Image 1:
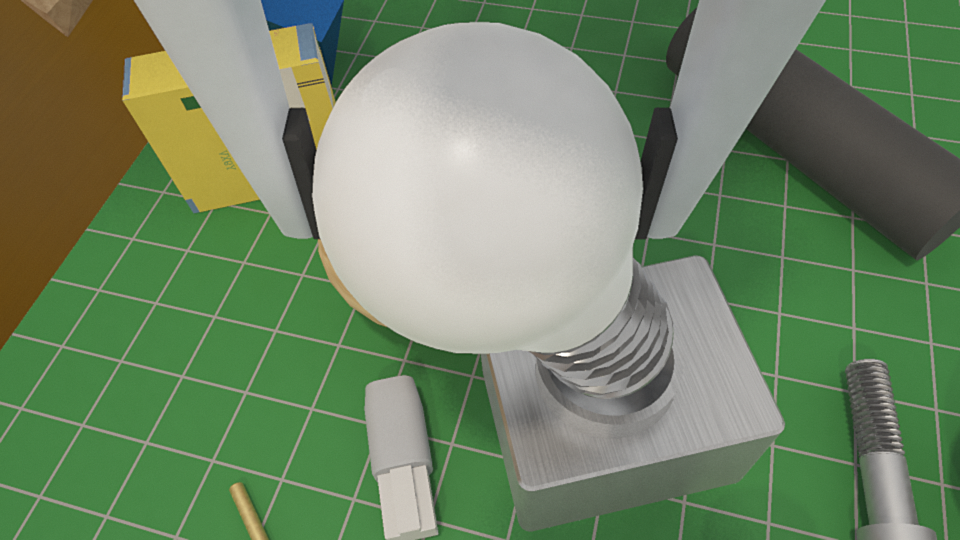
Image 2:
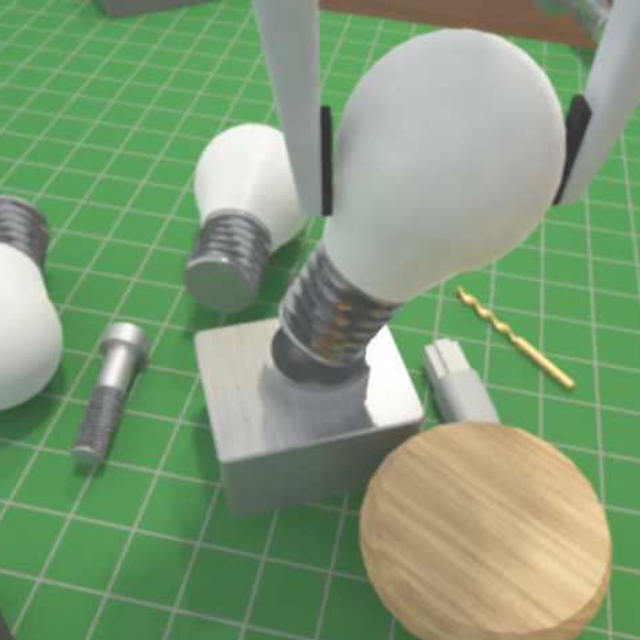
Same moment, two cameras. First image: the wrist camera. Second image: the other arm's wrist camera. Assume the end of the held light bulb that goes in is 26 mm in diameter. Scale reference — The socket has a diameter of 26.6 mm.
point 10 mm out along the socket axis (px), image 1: (614, 332)
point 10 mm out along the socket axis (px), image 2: (320, 323)
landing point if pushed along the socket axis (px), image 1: (608, 356)

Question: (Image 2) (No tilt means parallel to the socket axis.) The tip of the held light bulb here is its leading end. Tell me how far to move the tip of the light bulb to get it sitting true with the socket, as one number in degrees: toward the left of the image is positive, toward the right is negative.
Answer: -26°

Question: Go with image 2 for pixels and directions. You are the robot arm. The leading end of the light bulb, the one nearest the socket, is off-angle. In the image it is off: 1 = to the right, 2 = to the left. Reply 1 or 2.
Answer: 2
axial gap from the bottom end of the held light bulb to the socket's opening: 7.2 mm
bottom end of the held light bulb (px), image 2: (320, 329)
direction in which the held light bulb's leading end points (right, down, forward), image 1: [0.49, 0.46, 0.74]
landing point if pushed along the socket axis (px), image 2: (319, 347)

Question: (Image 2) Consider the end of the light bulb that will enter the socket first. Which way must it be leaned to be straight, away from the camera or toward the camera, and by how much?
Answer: Away from the camera, 4°

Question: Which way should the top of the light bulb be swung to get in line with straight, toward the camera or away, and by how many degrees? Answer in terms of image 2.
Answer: Toward the camera, 4°
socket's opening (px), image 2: (319, 348)
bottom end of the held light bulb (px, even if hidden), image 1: (612, 340)
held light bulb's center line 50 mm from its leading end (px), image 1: (493, 209)
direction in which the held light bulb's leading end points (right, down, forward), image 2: [-0.48, 0.55, 0.68]
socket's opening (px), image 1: (609, 355)

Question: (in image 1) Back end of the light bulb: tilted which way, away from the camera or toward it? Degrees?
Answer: Toward the camera, 10°

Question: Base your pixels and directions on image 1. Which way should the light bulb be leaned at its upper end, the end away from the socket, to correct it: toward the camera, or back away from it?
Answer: Back away from it
